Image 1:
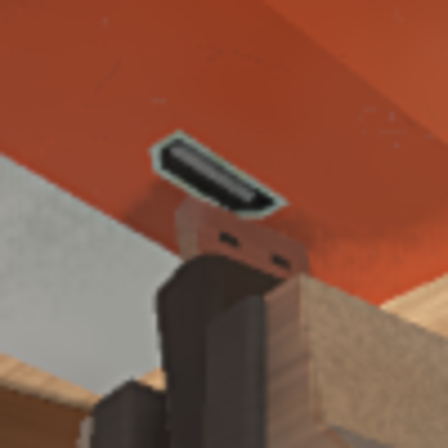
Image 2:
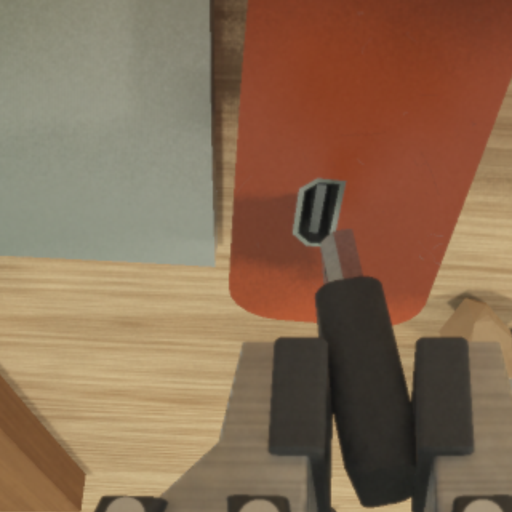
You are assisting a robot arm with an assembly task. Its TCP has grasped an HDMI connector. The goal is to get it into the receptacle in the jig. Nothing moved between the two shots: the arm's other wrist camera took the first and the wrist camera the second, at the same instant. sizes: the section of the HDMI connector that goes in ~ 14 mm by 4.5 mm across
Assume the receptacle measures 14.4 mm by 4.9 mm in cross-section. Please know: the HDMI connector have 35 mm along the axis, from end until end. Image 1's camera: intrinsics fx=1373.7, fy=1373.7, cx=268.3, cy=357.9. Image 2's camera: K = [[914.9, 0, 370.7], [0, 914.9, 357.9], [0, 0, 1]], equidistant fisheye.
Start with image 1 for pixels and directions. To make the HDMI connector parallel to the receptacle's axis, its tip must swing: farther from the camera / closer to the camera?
closer
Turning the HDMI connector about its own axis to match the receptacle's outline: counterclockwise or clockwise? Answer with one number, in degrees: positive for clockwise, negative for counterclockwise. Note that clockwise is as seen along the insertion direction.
9.1
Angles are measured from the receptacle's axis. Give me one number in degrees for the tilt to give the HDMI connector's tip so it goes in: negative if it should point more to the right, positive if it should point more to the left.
-7.6°
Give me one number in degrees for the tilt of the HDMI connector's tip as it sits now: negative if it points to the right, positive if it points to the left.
+7.6°
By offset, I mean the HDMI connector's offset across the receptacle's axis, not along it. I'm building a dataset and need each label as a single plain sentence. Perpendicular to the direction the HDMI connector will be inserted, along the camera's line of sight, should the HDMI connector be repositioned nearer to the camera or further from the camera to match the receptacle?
It should be repositioned further from the camera.
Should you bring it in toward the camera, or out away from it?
Out away from it
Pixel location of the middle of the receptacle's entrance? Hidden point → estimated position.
(213, 180)
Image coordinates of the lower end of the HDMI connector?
(235, 232)
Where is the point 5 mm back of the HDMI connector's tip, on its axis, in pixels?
(241, 270)
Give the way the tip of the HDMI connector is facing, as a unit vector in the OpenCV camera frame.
[-0.14, -0.78, 0.61]
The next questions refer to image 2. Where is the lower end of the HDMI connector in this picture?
(337, 259)
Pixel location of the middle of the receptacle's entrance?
(317, 213)
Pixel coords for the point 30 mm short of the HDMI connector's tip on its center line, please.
(379, 449)
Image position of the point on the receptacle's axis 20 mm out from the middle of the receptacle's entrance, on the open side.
(312, 328)
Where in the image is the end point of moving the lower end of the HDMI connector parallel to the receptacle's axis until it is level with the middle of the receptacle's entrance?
(338, 216)
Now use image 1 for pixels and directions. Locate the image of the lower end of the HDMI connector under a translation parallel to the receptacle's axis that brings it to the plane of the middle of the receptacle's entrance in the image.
(236, 167)
